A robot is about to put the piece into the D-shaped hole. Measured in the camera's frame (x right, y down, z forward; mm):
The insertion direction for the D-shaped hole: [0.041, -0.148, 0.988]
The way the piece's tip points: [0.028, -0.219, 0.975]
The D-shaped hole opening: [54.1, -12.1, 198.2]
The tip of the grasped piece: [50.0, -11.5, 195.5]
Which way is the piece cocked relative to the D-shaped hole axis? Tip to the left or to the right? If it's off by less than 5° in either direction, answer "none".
none
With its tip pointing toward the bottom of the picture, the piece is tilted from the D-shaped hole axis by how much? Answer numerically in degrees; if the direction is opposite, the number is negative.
-4
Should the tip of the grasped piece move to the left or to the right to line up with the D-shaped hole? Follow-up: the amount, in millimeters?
4.0 mm right
